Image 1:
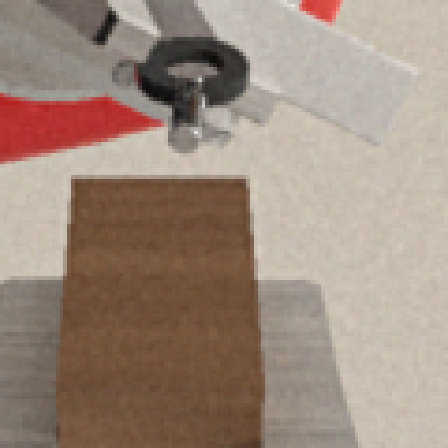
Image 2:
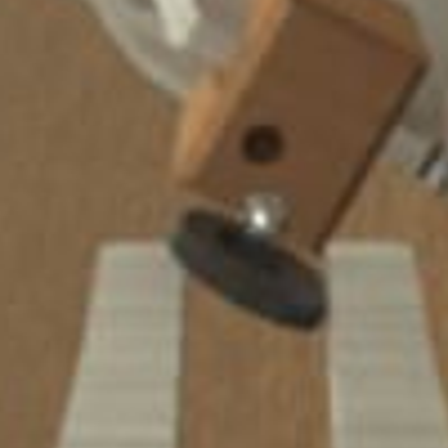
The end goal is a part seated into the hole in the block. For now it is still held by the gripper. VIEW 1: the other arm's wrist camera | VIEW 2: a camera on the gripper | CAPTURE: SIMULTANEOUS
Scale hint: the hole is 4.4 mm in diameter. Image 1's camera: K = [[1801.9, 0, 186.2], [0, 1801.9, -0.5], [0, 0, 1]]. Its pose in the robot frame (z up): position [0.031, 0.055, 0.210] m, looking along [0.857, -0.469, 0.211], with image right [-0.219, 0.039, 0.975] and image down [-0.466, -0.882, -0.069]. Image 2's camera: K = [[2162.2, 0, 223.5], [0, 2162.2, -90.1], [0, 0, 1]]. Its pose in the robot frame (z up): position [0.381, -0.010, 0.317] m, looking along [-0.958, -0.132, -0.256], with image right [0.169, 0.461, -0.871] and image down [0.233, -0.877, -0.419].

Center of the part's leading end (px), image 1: [184, 140]
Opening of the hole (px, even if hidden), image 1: [182, 296]
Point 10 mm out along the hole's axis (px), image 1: [180, 239]
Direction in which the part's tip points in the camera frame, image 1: [-0.06, 0.45, -0.89]
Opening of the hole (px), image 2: [264, 146]
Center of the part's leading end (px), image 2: [264, 214]
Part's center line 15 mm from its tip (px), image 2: [252, 261]
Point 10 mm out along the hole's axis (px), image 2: [264, 171]
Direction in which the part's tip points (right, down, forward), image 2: [0.09, -0.12, 0.99]
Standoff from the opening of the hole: 28.4 mm
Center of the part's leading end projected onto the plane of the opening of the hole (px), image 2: [263, 136]
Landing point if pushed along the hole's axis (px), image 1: [188, 289]
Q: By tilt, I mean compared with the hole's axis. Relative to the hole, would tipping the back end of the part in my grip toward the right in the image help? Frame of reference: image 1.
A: No
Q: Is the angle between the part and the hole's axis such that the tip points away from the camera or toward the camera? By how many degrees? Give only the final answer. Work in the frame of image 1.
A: 1° toward
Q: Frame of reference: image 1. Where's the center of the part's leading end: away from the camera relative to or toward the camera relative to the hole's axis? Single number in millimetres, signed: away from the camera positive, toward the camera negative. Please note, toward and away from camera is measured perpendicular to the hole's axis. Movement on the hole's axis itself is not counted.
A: -0.9
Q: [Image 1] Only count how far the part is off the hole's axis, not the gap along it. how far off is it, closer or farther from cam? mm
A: closer, 0.9 mm
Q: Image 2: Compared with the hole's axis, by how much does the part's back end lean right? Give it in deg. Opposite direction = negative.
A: -4
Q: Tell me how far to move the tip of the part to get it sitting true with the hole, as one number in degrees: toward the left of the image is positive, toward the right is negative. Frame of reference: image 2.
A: 4°
